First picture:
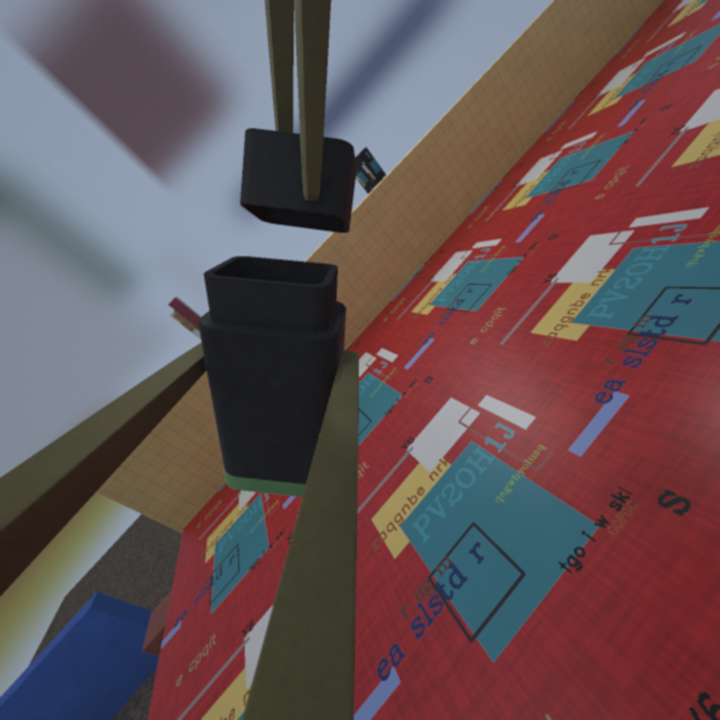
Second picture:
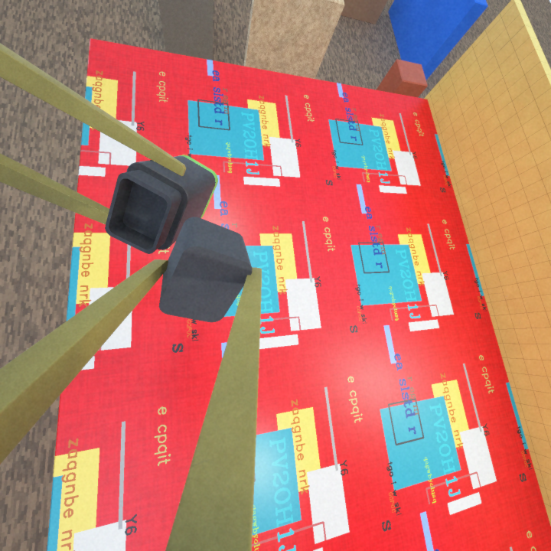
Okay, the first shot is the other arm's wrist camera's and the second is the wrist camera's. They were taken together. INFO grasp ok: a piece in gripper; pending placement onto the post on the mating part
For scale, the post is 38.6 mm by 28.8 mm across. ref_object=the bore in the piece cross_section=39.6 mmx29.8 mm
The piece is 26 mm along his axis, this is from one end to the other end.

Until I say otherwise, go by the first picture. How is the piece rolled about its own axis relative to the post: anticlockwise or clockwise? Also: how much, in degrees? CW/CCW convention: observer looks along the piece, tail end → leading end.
clockwise, 1°
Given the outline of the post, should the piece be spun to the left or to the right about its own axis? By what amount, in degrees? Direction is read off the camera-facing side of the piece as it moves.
right, 1°
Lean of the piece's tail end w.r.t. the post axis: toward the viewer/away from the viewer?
away
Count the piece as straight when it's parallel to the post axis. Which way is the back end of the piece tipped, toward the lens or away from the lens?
Away from the lens
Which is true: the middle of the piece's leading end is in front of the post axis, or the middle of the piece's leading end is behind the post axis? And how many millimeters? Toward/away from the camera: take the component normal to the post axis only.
behind, 40.8 mm
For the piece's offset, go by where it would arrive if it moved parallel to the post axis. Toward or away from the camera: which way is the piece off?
Away from the camera
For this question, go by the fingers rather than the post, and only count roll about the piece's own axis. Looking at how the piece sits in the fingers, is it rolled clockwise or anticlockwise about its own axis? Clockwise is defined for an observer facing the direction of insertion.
clockwise
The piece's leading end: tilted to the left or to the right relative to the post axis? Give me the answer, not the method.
left
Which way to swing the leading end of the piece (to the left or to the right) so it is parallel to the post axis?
right
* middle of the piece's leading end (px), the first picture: (298, 219)
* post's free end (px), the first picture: (276, 269)
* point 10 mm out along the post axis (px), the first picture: (274, 237)
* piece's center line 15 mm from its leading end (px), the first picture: (302, 182)
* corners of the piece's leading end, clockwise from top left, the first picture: (234, 201), (343, 215), (350, 234), (263, 222)
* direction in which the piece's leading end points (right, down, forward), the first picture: [-0.13, 0.98, 0.16]
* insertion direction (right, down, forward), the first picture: [-0.08, 0.87, 0.49]
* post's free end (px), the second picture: (137, 216)
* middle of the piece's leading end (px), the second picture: (203, 257)
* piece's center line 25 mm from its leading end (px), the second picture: (205, 287)
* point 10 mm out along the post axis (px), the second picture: (127, 221)
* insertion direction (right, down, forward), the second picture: [0.03, -0.47, 0.88]
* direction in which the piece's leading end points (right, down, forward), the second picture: [-0.25, -0.63, 0.74]
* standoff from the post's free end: 10.5 mm
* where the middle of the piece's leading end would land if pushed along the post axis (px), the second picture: (208, 249)
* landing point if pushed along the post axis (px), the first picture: (299, 245)
